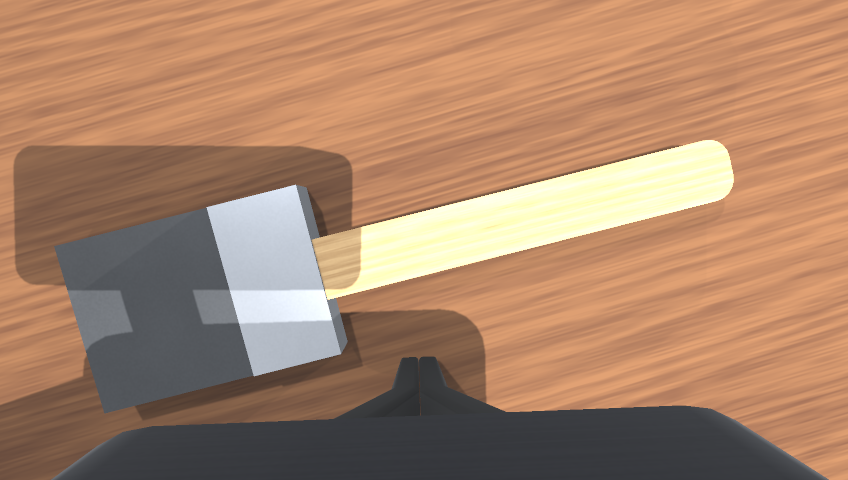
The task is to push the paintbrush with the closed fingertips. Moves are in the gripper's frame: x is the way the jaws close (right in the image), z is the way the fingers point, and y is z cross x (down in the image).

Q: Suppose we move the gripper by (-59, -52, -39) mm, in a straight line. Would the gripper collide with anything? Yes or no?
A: No
